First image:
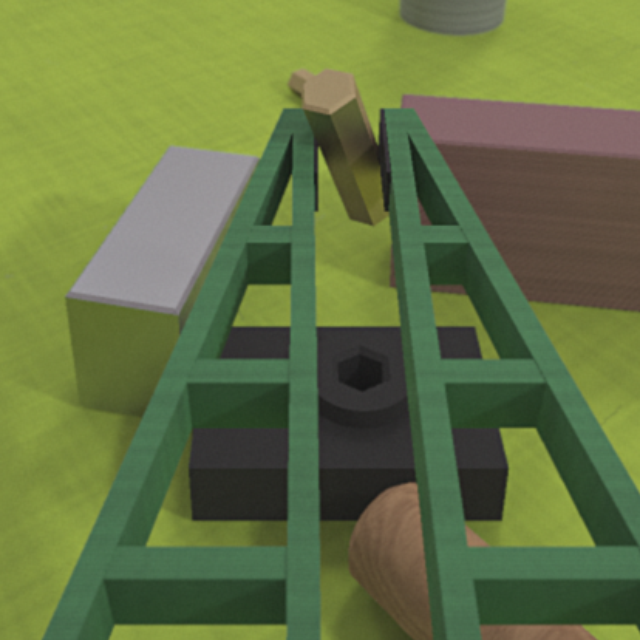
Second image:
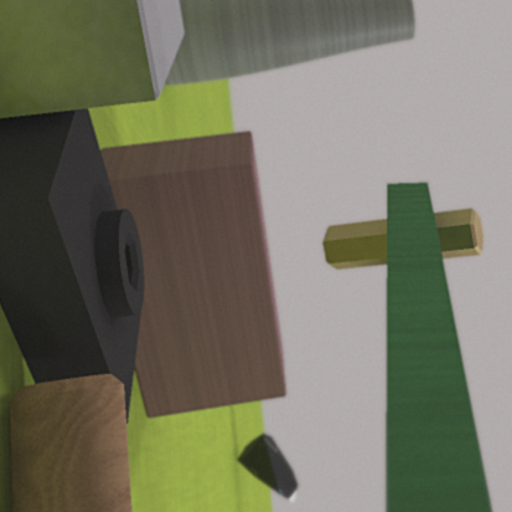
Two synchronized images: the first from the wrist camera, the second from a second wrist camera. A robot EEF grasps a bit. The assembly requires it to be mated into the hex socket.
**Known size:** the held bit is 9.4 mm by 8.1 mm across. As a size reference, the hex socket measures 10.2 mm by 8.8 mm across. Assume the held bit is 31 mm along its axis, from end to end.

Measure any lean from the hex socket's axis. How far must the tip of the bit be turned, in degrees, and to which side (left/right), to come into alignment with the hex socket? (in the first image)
14 degrees, left
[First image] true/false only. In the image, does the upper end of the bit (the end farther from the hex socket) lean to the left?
true
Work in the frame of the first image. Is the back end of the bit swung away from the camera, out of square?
No
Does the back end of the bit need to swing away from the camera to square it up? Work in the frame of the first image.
Yes
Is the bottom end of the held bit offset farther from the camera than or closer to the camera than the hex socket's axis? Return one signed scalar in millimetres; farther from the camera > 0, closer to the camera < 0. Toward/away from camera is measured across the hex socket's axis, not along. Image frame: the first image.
-3.4
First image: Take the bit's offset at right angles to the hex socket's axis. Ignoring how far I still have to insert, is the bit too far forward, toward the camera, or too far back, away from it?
It's too far forward.
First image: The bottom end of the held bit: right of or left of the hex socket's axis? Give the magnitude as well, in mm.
right, 0.9 mm
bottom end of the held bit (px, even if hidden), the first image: (372, 205)
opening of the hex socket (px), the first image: (360, 368)
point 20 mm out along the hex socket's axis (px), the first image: (363, 285)
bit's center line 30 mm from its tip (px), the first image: (329, 94)
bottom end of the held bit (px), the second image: (330, 248)
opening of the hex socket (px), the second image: (132, 261)
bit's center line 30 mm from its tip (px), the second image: (472, 232)
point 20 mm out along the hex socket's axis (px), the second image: (231, 248)
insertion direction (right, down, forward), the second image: [-0.99, 0.12, -0.11]
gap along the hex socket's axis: 40.3 mm
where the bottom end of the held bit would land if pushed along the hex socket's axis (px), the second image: (131, 275)
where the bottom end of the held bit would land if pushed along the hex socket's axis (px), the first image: (365, 381)
